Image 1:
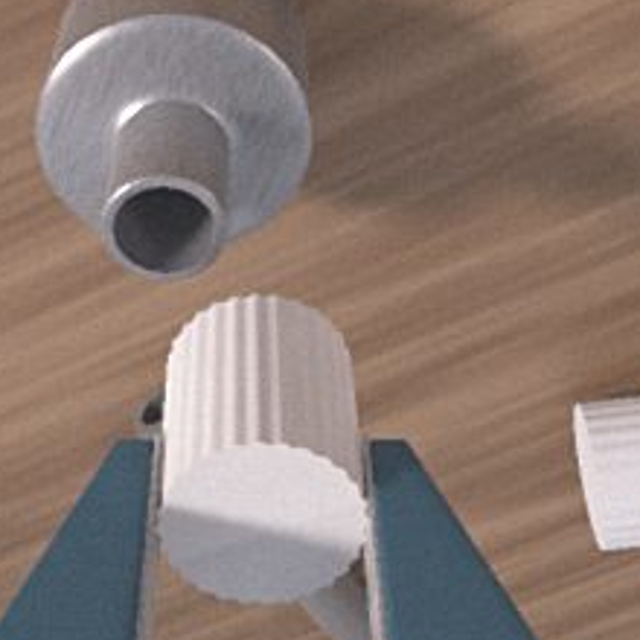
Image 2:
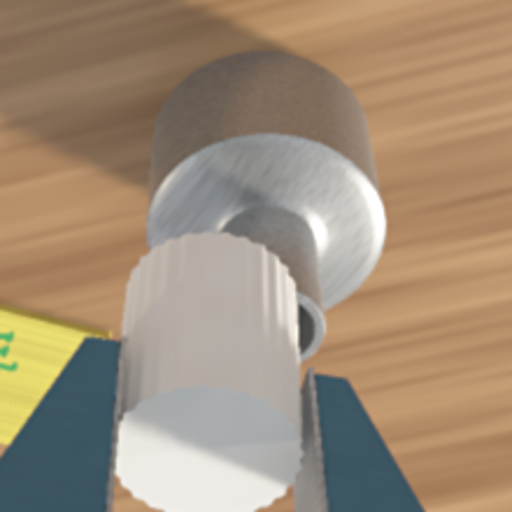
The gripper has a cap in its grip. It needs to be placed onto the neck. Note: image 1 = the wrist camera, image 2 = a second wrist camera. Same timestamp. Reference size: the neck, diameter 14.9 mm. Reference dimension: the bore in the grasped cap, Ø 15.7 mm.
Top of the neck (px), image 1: (164,230)
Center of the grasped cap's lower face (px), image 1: (259,370)
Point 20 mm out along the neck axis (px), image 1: (152,341)
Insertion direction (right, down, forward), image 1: [0.00, -0.45, 0.89]
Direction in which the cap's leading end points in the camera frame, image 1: [-0.01, -0.41, 0.91]
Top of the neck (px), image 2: (271,330)
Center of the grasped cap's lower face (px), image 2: (210,296)
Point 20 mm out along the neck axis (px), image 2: (277,446)
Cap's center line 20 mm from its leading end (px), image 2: (206,425)
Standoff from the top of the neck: 9.7 mm
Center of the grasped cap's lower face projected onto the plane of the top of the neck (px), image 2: (211,245)
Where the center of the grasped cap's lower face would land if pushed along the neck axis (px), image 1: (259,316)
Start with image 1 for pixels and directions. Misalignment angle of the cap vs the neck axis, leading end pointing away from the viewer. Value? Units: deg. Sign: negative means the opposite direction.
2
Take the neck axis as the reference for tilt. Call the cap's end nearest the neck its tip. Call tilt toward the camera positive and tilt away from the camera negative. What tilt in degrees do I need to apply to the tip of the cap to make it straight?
+2°
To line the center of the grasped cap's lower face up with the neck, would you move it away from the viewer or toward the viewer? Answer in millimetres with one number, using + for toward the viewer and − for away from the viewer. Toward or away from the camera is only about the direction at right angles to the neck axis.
11.9
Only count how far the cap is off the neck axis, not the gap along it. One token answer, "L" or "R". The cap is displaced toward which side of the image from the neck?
R
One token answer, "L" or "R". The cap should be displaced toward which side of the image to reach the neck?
L
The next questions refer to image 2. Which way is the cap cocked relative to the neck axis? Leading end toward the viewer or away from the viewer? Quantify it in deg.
Toward, 2°
